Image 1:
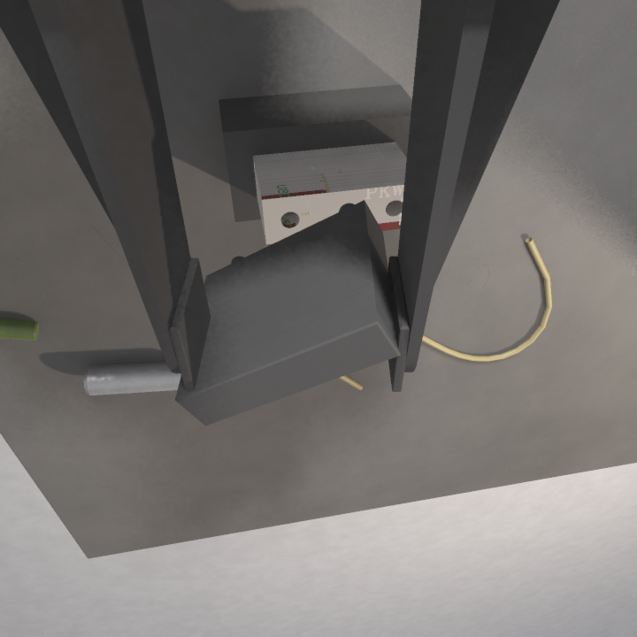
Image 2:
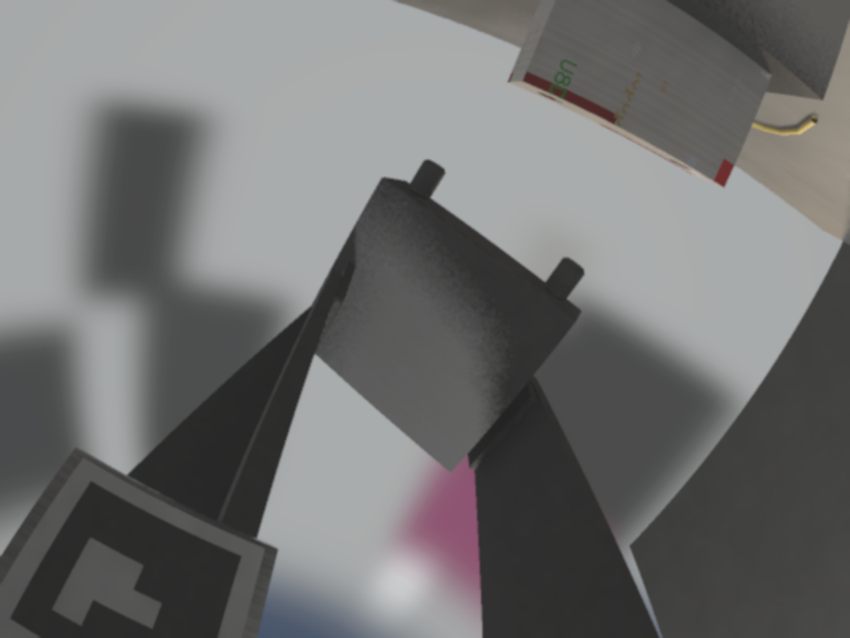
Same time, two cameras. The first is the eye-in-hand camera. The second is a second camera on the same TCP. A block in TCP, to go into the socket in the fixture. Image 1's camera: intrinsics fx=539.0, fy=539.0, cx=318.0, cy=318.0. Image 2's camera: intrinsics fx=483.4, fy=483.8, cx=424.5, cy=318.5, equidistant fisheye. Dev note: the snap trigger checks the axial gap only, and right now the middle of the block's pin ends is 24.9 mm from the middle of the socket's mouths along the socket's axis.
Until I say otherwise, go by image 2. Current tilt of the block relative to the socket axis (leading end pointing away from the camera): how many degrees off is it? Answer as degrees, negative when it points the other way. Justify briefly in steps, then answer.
If it were straight, the block would be seen about 100° from end-on
It's seen about 97° from end-on
Its tail end leans 100 - 97 = 3° nearer to the camera, so its leading end points further from the camera
=> 3
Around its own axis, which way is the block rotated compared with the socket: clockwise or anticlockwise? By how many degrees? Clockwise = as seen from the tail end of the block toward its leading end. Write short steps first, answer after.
Across its leading end, its midline runs from [426, 158] to [586, 271]
Matched to the socket, that would run from [416, 158] to [580, 260]
So it's rolled about 29° anticlockwise
=> 29° anticlockwise
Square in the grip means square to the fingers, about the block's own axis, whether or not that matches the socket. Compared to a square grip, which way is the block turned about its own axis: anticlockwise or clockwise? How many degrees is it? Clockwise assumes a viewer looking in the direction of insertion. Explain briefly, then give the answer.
Across its leading end, its midline runs from [426, 158] to [586, 271]
Square in the fingers, that would run from [416, 158] to [580, 260]
So it's rolled about 29° anticlockwise
=> 29° anticlockwise
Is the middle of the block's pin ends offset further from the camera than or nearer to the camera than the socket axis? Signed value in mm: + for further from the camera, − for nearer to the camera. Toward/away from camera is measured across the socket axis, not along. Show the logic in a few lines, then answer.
Image 2: leading end at [503, 210], socket at [619, 131]
Image 1: leading end at [292, 237], socket at [343, 214]
Let g be the gap along the axis, d the offset away from image 2's camera, and s the offset to the right in image 2
s ≈ -15.3 mm
In image 2 it looks 23.4 mm out along the axis: 1.0 g + 0.08 d + 0.01 s = 23.4
In image 1 it looks 0.6 mm out along the axis: 0.57 g + 0.82 d + 0.01 s = 0.6
Solving: g = 24.9 mm, d = -16.4 mm
=> -16.4
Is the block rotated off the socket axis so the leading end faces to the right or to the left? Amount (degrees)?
10° right
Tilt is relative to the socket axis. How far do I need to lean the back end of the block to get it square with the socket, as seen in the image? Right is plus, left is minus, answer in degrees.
10°
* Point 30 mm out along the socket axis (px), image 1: [365, 270]
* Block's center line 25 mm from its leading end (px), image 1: [288, 297]
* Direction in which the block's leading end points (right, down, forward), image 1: [0.00, -0.68, 0.73]
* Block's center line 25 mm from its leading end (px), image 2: [437, 309]
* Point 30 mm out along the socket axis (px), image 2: [565, 250]
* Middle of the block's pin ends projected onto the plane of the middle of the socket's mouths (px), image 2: [553, 94]
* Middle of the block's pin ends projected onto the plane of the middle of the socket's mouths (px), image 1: [280, 191]
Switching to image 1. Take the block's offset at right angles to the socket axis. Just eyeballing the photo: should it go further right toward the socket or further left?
It should go further right.
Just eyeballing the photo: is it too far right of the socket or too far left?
It's too far left.
